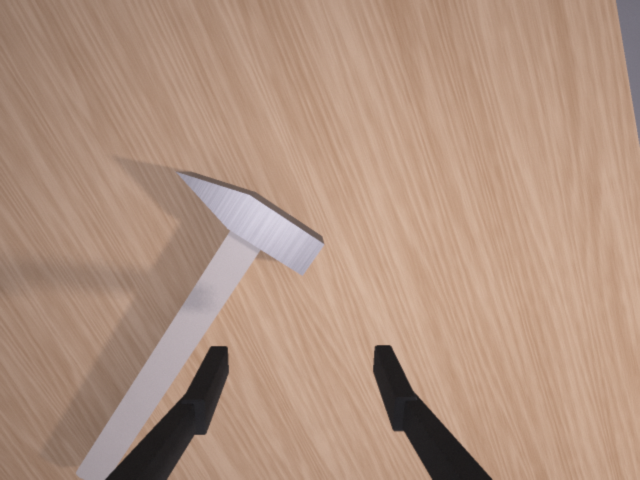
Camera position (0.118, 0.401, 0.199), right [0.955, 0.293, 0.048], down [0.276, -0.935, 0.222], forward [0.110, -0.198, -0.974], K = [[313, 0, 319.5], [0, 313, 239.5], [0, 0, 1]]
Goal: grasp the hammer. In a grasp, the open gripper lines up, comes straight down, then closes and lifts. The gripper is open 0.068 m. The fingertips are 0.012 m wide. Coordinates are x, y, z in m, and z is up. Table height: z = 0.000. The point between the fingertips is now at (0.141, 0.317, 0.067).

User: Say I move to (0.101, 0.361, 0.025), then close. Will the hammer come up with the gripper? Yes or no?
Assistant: No

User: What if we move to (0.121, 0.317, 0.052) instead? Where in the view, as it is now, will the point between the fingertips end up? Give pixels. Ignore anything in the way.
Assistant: (264, 332)

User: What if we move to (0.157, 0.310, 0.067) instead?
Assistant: (328, 377)

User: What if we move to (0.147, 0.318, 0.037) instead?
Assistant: (313, 326)

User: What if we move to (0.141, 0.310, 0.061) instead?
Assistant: (296, 362)

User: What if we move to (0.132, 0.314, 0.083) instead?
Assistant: (279, 381)
